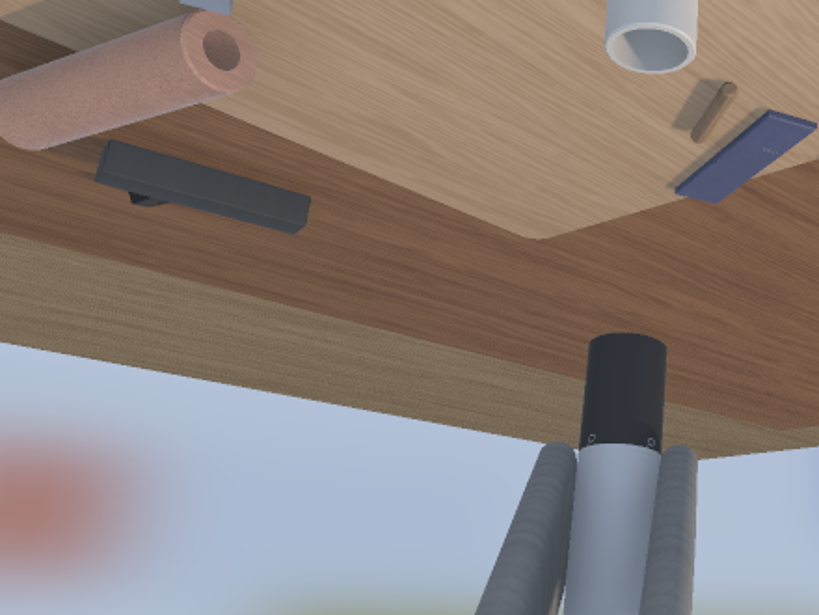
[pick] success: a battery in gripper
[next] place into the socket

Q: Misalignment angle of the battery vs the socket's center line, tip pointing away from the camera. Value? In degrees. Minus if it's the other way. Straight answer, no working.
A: 6
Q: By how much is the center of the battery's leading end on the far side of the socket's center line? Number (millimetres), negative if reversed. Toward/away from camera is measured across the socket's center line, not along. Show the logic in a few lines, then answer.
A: Tip at (628, 346), socket at (650, 50)
Gap along the axis ≈ 62.1 mm
Pushed straight in, it lands at (645, 53)
Its miss has a component of 2.8 px further from the camera
Scale that way ≈ 2.68 px/mm
Offset = 2.8 / 2.68 = 1.0 mm
Final answer: 1.0
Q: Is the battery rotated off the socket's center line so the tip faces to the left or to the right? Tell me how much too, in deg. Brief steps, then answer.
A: Tip at (628, 346)
30 mm back along its center line: (615, 512)
If it were straight, that would be at (618, 515)
The difference has a component of 2.4 px to the left
At about 5.91 px/mm, that's 2.4 / 5.91 = 0.4 mm
Its rear end leans asin(0.4 / 30) = 1° that way, so its tip points to the right
Final answer: Right, 1°
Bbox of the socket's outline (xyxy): [612, 28, 688, 70]
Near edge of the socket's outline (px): (651, 28)
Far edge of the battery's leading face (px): (627, 360)
